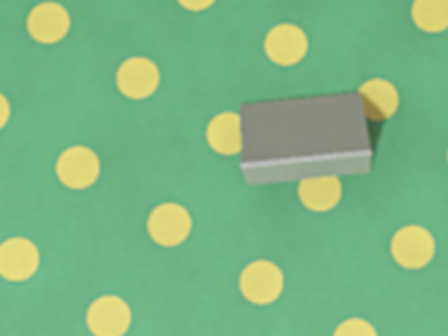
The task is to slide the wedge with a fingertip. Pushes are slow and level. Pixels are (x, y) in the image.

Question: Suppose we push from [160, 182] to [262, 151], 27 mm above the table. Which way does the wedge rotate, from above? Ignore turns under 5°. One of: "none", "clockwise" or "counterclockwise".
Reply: none
